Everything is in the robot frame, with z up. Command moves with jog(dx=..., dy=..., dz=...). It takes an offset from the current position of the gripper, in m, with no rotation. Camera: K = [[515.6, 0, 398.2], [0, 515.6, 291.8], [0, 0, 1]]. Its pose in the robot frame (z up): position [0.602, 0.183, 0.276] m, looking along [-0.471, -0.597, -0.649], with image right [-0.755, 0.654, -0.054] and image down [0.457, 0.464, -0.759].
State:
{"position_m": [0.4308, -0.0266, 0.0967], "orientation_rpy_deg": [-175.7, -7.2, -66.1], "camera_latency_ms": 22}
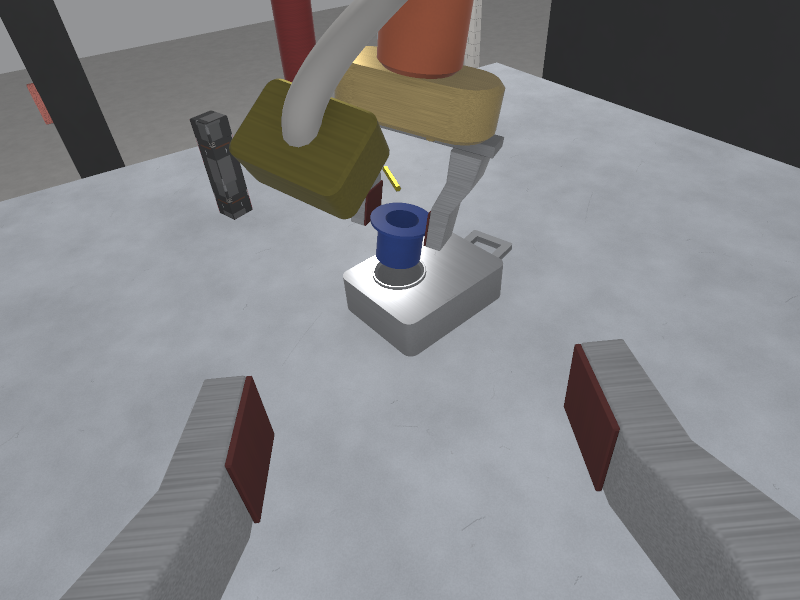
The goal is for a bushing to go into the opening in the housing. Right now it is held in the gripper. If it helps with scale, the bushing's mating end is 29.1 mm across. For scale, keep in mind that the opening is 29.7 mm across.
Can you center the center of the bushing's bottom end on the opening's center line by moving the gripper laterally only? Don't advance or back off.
jog(dx=0.0000, dy=0.0000, dz=0.0000)

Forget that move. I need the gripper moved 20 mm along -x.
jog(dx=-0.0200, dy=0.0000, dz=0.0000)
